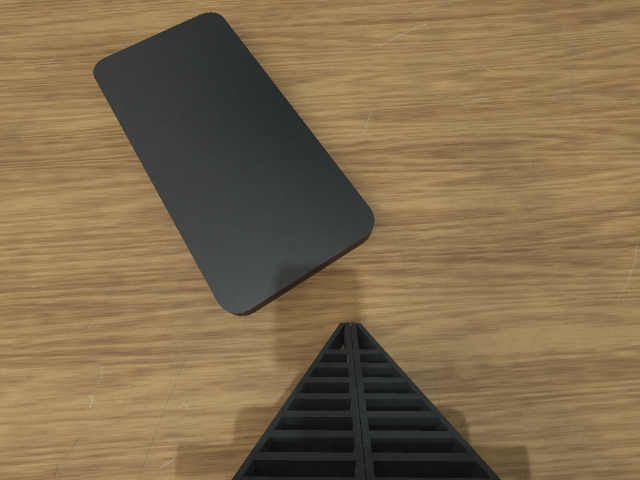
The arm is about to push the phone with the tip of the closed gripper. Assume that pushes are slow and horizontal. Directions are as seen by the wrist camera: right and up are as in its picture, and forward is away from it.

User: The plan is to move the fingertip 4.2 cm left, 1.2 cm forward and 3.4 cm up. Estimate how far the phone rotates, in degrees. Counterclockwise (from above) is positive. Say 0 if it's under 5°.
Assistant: -7
